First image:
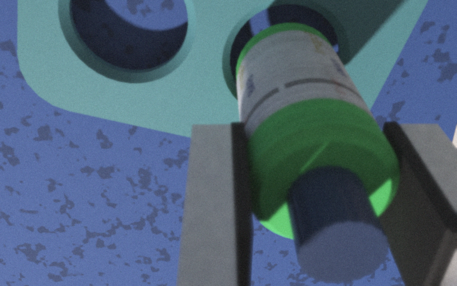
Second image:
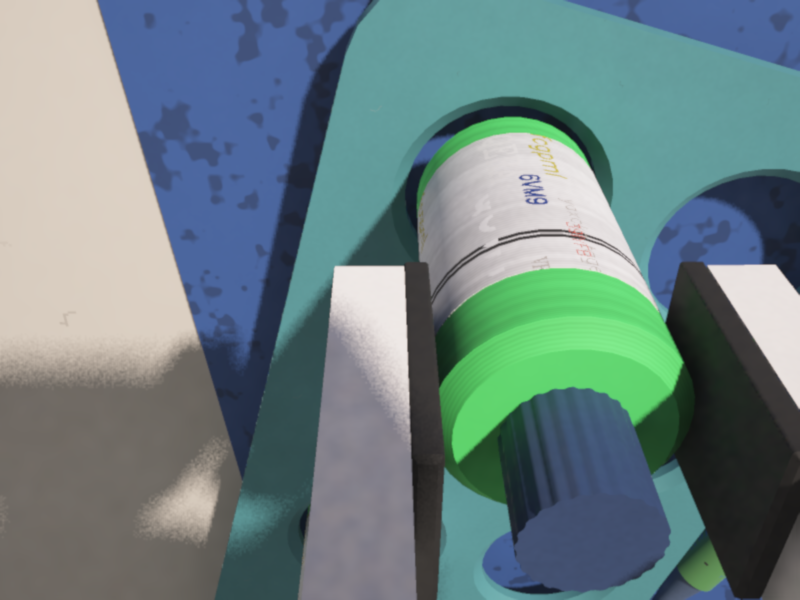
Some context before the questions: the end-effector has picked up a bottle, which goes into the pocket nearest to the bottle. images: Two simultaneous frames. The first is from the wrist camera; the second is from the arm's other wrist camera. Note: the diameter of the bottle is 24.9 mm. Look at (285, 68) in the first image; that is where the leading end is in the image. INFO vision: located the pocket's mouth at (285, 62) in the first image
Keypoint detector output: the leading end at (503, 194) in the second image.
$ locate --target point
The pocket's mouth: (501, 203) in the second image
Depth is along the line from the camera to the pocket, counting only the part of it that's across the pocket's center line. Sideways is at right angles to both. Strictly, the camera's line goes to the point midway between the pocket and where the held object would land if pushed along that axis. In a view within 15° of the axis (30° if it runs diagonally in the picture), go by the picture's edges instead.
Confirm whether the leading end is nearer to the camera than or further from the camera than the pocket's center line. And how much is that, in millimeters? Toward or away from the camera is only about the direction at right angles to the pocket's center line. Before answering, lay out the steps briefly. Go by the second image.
The second image: leading end at (503, 194), pocket at (501, 203)
The first image: leading end at (285, 68), pocket at (285, 62)
Let g be the gap along the axis, d the offset away from the second image's camera, and s the offset to the right in the second image
s ≈ 0.5 mm
In the second image it looks -1.2 mm out along the axis: 0.49 g + 0.87 d = -1.2
In the first image it looks 1.3 mm out along the axis: 0.42 g - 0.9 d - 0.06 s = 1.3
Solving: g = 0.1 mm, d = -1.4 mm
Final answer: 1.4 mm nearer
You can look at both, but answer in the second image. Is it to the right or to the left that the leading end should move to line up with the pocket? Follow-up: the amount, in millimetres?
0.5 mm left
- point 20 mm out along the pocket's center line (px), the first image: (298, 101)
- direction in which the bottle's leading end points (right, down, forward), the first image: [-0.02, -0.56, 0.83]
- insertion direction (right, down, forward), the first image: [-0.02, -0.56, 0.83]
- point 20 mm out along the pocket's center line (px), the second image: (520, 279)
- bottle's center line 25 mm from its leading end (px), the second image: (528, 293)
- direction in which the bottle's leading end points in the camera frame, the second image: [-0.01, -0.57, 0.82]
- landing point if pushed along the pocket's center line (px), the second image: (502, 193)
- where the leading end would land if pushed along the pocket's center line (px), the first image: (284, 68)
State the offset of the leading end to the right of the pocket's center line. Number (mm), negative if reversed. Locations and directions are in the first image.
-0.6
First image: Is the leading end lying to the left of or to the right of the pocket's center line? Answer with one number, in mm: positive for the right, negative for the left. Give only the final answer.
-0.6
